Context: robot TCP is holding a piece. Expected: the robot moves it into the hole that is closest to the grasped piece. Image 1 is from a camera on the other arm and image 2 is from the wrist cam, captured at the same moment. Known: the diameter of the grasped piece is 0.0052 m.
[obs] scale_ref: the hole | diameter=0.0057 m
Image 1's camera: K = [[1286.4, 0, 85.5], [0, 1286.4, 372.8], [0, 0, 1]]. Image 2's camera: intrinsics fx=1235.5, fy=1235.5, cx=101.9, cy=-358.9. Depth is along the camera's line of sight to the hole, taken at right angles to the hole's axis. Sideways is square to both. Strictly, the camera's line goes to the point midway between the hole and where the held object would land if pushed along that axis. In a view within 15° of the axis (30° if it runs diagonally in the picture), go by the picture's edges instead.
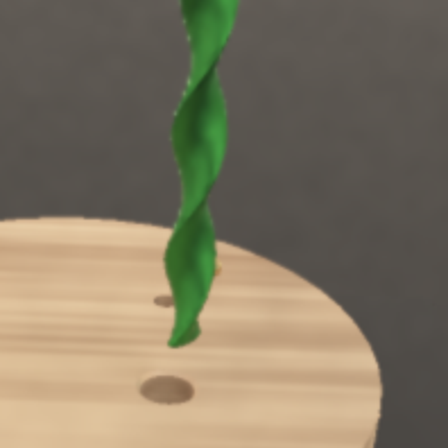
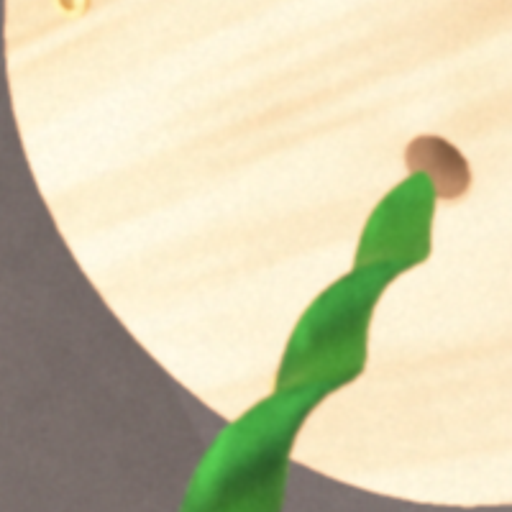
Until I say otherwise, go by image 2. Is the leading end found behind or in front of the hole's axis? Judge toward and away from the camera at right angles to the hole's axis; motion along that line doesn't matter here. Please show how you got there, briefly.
Image 2: leading end at (422, 199), hole at (435, 169)
Image 1: leading end at (184, 337), hole at (167, 386)
Let g be the gap along the axis, d the offset away from image 2's camera, and s the offset to the right in image 2
s ≈ 0.4 mm
In image 2 it looks 2.5 mm out along the axis: 0.61 g + 0.79 d = 2.5
In image 1 it looks 5.1 mm out along the axis: 0.84 g - 0.29 d - 0.46 s = 5.1
Solving: g = 5.8 mm, d = -1.3 mm
=> in front
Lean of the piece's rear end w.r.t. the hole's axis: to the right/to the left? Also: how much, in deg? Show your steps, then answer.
Leading end at (422, 199)
30 mm back along its center line: (248, 475)
If it were straight, that would be at (248, 475)
The difference has a component of 0.0 px to the left
At about 18.96 px/mm, that's 0.0 / 18.96 = 0.0 mm
Its rear end leans asin(0.0 / 30) = 0° that way
=> 0°
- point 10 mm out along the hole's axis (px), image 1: (173, 303)
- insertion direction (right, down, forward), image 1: [-0.02, 0.84, 0.54]
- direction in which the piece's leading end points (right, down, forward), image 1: [-0.02, 0.84, 0.54]
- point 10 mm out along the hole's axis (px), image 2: (391, 237)
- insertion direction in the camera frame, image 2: [0.55, -0.17, 0.81]
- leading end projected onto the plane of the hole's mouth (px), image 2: (446, 161)
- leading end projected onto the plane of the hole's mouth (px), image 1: (180, 385)
